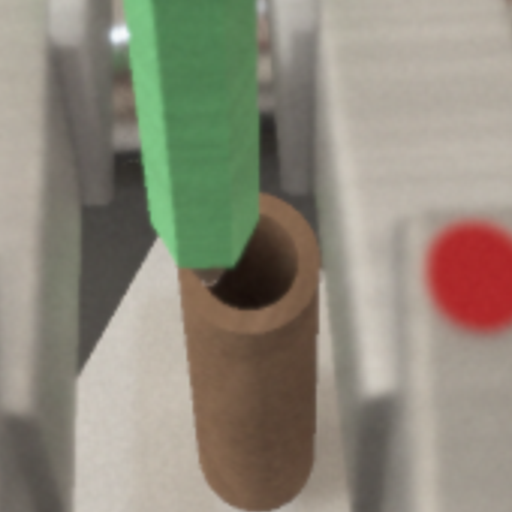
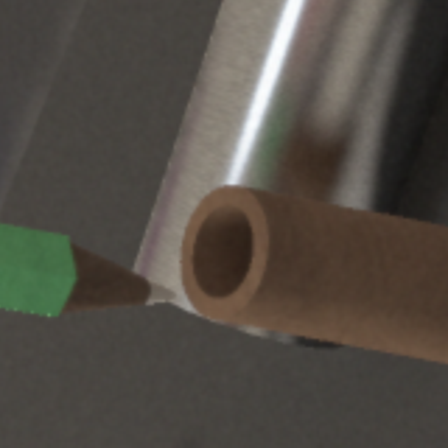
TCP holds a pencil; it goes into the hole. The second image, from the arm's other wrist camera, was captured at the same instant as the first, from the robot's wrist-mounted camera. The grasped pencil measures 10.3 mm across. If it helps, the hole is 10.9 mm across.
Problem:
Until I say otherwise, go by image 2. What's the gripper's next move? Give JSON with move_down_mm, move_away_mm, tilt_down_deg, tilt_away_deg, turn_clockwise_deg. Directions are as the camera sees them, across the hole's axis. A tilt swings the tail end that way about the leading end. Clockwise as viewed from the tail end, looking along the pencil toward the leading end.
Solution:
{"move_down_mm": -6.0, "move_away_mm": 2.9, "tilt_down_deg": -1, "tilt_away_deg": 3, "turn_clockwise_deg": 0}
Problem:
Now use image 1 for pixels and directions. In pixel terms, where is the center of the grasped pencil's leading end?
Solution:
(209, 281)
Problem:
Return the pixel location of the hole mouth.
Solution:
(248, 260)
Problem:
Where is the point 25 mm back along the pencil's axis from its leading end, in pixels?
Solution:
(201, 174)
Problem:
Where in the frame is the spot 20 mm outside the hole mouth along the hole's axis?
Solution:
(244, 169)
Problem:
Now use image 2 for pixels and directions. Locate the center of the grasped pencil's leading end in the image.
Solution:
(172, 296)
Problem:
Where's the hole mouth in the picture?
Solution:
(222, 251)
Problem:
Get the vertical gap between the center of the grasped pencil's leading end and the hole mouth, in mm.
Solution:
6.8
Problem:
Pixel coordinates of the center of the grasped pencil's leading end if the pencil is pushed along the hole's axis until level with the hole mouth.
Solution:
(229, 306)
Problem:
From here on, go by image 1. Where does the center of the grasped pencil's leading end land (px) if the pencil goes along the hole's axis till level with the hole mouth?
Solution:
(211, 309)
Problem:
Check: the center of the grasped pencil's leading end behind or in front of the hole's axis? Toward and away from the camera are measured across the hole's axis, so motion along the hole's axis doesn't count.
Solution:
In front
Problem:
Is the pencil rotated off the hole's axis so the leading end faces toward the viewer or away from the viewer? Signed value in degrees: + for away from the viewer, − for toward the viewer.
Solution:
3
